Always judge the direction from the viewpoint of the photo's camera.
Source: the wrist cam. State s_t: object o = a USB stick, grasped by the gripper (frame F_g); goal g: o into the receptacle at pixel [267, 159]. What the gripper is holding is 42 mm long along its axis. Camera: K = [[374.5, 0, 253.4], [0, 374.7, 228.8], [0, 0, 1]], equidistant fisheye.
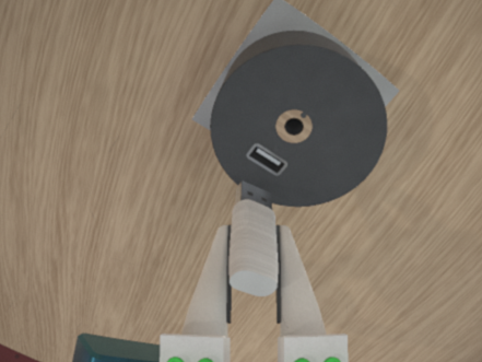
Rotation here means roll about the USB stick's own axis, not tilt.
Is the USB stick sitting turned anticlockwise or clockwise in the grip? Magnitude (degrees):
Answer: Clockwise, 28°
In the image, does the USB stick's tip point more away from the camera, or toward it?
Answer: Away
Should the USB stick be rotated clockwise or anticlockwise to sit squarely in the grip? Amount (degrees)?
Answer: Anticlockwise, 28°
